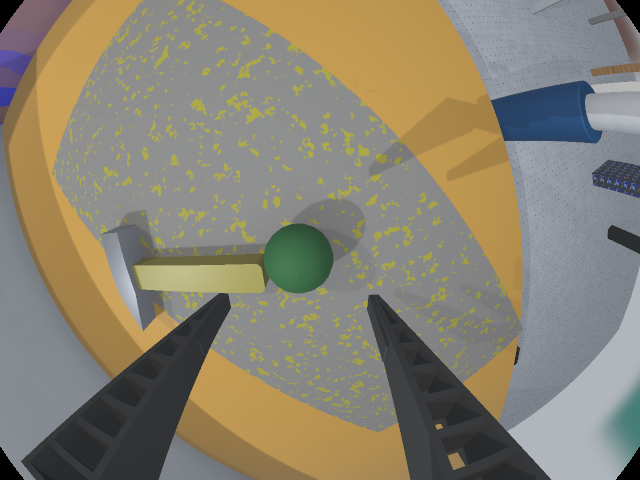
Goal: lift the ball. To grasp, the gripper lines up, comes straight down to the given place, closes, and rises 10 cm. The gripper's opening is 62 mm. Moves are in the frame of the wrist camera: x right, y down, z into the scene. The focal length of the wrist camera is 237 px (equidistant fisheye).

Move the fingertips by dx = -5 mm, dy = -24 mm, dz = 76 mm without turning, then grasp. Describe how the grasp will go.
It's held firmly, and lifts cleanly.

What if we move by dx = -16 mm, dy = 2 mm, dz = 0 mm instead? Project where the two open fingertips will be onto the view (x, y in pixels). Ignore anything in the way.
[199, 301] and [330, 306]

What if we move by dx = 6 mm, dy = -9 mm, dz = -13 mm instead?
[230, 286] and [389, 287]

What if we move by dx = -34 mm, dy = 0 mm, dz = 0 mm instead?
[170, 294] and [290, 301]

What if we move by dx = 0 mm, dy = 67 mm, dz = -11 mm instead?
[239, 425] and [362, 429]

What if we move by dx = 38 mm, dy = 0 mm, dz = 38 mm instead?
[315, 286] and [414, 283]

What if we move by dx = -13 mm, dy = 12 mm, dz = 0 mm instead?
[207, 321] and [338, 327]

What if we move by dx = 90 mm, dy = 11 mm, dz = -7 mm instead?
[428, 326] and [520, 309]

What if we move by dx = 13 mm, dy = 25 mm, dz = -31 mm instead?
[241, 388] and [415, 385]
